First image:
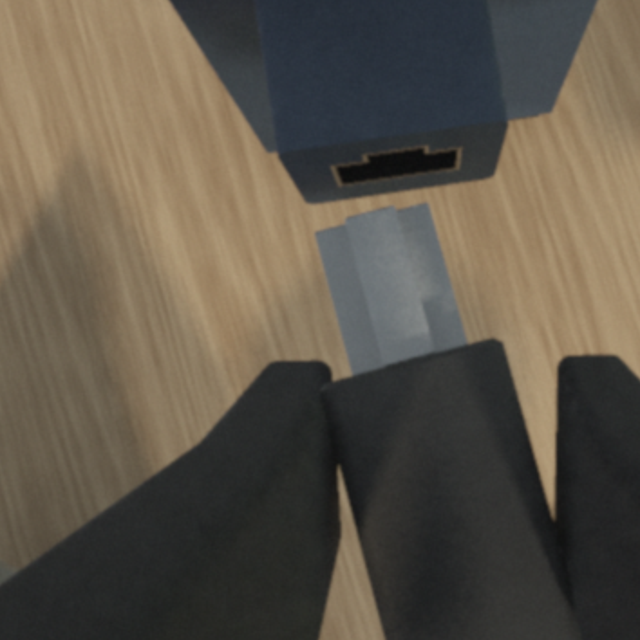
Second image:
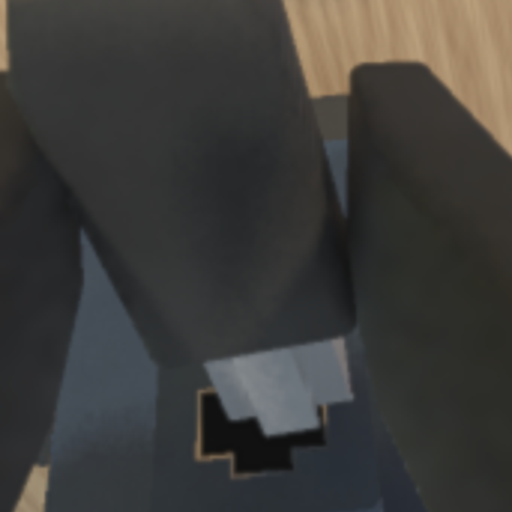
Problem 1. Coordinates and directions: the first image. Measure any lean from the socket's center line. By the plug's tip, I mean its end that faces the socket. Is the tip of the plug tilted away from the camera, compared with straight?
Yes
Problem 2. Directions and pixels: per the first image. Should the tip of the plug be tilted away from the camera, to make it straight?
No
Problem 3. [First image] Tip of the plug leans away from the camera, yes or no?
Yes
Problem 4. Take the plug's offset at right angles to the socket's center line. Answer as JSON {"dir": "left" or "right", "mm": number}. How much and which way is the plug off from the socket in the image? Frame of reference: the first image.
{"dir": "left", "mm": 3.3}
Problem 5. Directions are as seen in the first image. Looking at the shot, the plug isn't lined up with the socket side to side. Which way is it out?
Left
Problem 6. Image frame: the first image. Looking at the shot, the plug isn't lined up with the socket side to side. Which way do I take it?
Right
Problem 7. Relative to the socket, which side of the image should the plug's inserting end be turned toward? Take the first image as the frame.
Right
